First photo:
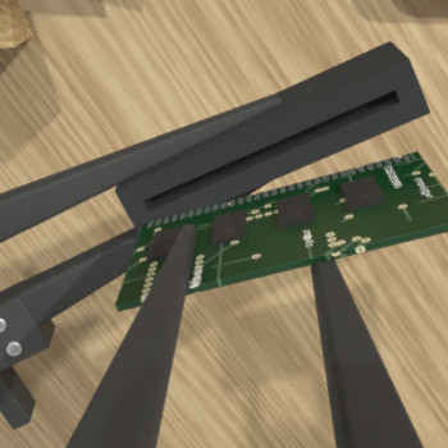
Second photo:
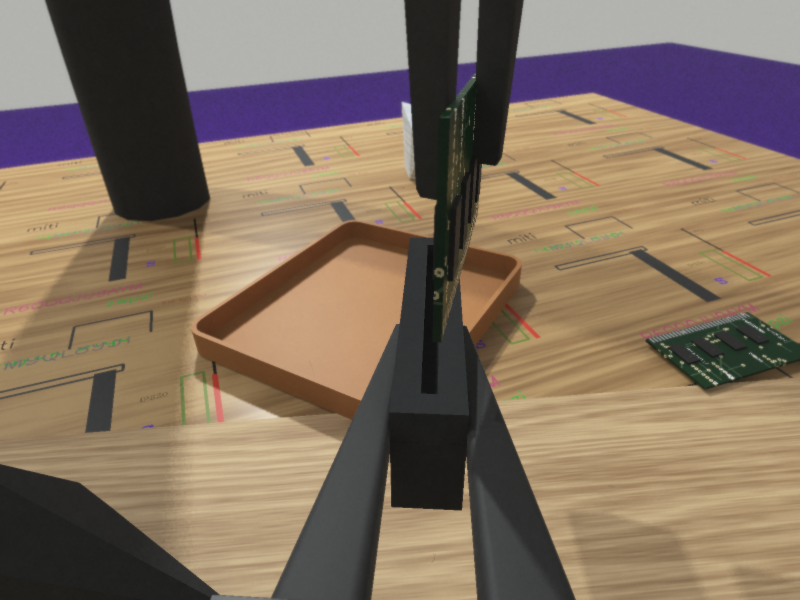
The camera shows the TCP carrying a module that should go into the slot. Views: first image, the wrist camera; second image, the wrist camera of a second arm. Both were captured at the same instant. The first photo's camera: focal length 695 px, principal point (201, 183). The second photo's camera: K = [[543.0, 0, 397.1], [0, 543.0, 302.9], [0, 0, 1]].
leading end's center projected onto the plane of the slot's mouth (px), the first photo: (275, 175)
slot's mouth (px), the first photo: (266, 153)
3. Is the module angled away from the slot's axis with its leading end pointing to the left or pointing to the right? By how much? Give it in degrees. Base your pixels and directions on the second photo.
0°
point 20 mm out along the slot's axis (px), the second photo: (433, 223)
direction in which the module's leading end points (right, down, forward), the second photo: [0.01, 0.87, 0.49]
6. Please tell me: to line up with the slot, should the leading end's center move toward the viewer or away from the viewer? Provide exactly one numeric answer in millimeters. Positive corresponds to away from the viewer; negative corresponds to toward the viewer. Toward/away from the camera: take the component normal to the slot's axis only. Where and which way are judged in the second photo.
0.1
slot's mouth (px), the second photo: (431, 302)
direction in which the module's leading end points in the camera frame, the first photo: [0.06, -0.35, 0.93]
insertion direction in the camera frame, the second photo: [0.01, 0.86, 0.50]
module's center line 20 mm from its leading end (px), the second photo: (464, 177)
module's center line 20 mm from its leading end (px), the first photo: (280, 226)
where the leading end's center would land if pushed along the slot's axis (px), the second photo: (458, 304)
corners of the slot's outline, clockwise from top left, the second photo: (427, 245), (438, 245), (438, 394), (420, 393)
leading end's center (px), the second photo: (460, 264)
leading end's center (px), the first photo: (276, 191)
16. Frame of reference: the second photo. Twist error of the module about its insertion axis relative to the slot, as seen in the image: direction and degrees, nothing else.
clockwise 9°
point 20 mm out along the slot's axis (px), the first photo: (267, 182)
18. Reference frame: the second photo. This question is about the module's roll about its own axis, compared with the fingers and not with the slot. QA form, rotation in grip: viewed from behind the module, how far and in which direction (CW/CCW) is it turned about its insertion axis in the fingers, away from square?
17° CCW
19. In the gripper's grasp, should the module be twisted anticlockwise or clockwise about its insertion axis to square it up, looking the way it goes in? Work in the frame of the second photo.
Clockwise
